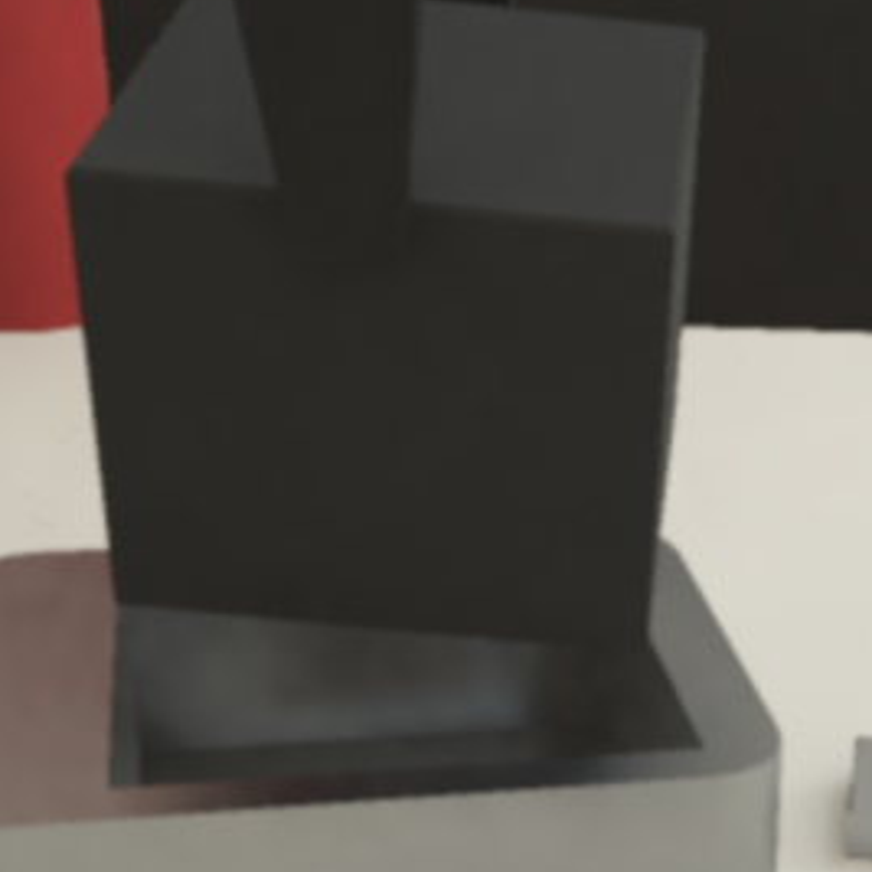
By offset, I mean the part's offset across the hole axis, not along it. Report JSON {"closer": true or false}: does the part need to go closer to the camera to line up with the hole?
{"closer": true}
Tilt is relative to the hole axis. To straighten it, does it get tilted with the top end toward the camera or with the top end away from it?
Top away
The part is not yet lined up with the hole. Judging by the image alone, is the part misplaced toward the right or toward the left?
Toward the right
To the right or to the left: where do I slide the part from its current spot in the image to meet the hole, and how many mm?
To the left, 4.7 mm
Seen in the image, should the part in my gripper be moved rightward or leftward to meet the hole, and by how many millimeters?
Leftward, 4.7 mm
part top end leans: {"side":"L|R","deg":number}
{"side":"R","deg":2}
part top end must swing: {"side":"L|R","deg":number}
{"side":"L","deg":2}
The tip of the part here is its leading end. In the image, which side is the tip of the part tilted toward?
Left
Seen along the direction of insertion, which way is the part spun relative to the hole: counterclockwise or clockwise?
It's spun clockwise.
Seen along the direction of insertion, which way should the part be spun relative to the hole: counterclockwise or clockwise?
It should be spun counterclockwise.
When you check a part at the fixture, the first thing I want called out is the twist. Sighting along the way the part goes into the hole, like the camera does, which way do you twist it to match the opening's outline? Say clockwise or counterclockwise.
counterclockwise
